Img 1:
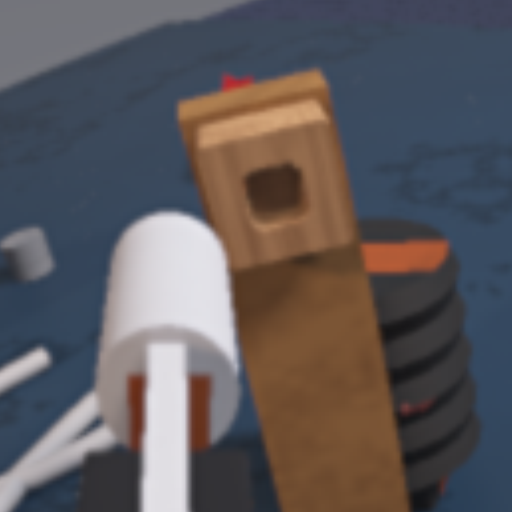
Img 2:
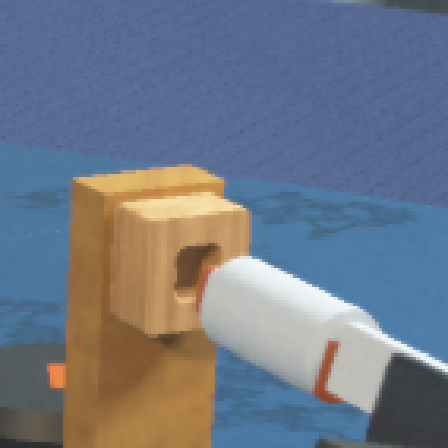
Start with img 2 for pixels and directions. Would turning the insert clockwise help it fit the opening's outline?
No.
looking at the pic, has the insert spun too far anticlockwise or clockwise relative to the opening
clockwise
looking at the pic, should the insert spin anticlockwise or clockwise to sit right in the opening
anticlockwise
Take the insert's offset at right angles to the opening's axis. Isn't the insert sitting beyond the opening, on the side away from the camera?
No
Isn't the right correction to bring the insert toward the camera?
No
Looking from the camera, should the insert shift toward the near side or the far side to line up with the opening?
Far side
